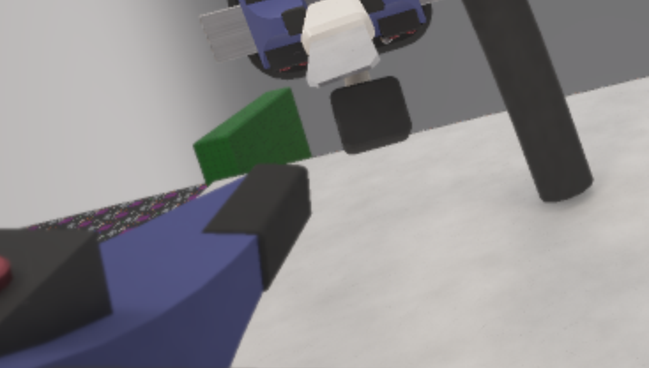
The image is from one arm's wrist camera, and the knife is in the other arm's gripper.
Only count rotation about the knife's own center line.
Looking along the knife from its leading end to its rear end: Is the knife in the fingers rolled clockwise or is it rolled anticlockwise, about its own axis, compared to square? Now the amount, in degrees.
Anticlockwise, 3°
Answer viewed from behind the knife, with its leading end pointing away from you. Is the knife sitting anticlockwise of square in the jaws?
No
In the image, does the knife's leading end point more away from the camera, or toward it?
Toward
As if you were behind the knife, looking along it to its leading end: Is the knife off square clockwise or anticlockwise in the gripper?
Clockwise
